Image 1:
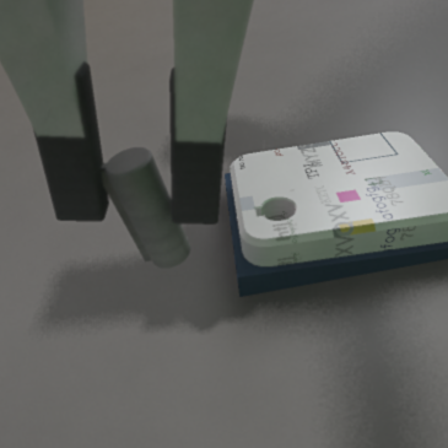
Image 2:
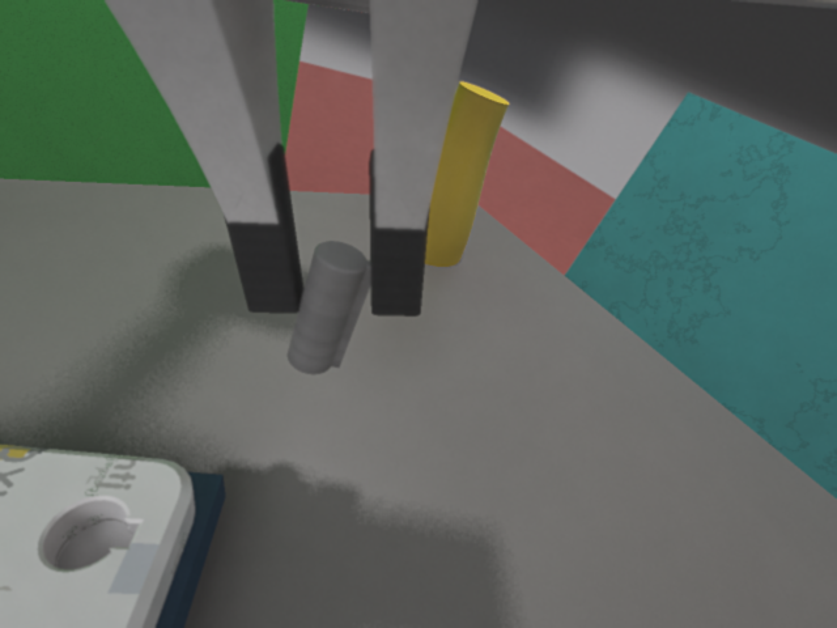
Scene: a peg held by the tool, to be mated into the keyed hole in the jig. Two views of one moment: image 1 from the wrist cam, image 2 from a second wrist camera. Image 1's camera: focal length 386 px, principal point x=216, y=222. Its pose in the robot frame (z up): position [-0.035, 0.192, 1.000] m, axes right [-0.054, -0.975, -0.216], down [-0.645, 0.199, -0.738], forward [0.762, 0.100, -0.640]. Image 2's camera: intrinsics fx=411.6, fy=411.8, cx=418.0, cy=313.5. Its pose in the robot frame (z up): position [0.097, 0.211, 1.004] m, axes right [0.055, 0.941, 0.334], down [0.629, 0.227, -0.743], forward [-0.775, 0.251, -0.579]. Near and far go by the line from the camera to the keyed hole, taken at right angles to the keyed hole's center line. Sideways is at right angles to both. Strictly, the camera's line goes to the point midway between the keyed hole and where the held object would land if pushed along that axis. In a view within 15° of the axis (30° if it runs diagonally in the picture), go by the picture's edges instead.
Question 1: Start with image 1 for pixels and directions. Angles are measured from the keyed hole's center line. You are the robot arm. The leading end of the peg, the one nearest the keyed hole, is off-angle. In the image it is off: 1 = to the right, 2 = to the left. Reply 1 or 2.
1
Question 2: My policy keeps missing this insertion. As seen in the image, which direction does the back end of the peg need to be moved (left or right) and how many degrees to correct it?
Right, 6 degrees
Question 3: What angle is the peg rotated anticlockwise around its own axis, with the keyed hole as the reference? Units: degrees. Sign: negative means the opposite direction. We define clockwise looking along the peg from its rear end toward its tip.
-1
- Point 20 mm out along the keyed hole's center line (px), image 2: x=55, y=467
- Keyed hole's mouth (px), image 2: x=86, y=531
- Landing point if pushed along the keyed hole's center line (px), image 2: x=302, y=405
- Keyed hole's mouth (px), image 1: x=278, y=208
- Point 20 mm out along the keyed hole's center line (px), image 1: x=275, y=155
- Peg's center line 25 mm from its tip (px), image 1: x=132, y=169
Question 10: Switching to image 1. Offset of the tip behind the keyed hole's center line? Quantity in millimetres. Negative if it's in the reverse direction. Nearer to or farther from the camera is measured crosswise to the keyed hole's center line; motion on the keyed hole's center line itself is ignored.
-30.5
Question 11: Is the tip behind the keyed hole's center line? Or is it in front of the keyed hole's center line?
In front
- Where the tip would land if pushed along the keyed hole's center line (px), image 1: x=185, y=296
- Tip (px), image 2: x=310, y=358
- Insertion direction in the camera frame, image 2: [-0.27, 0.76, 0.60]
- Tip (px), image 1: x=171, y=253
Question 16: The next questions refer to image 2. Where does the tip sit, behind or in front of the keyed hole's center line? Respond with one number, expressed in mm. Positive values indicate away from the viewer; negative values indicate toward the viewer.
18.9
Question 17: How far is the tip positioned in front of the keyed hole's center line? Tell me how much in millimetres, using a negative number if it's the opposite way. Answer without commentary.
-18.9
